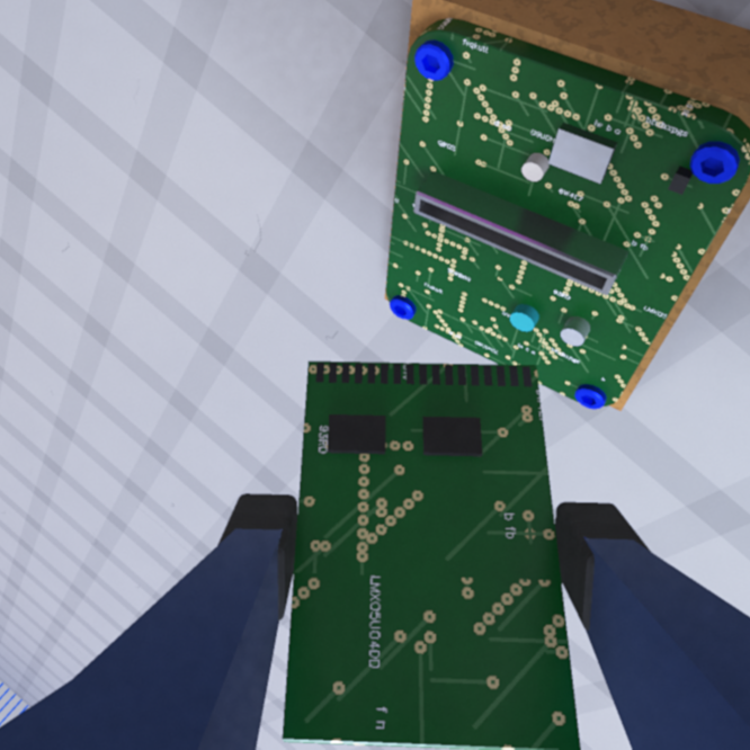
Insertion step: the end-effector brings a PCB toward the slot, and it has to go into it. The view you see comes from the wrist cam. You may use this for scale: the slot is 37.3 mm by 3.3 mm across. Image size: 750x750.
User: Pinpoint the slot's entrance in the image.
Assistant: (508, 243)

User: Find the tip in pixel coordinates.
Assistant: (421, 364)

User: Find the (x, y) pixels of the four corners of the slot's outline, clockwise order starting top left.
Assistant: (420, 199), (607, 278), (602, 290), (418, 211)

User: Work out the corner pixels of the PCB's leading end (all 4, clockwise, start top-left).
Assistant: (308, 360), (536, 364), (534, 369), (308, 365)

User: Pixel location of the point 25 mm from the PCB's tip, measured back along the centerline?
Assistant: (424, 517)

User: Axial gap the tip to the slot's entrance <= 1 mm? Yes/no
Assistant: no

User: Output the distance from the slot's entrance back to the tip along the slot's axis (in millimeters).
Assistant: 35.4

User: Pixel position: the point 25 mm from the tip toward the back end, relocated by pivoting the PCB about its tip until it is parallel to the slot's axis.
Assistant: (338, 490)

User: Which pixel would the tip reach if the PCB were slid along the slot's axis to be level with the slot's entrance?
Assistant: (513, 225)

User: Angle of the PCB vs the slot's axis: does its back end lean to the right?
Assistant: yes

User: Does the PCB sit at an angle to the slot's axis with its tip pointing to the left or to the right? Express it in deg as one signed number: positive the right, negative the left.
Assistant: -29

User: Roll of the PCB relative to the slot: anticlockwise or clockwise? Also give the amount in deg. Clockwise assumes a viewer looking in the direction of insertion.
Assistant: 1° anticlockwise

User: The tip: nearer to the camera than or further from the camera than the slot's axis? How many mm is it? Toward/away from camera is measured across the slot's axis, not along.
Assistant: 4.4 mm nearer
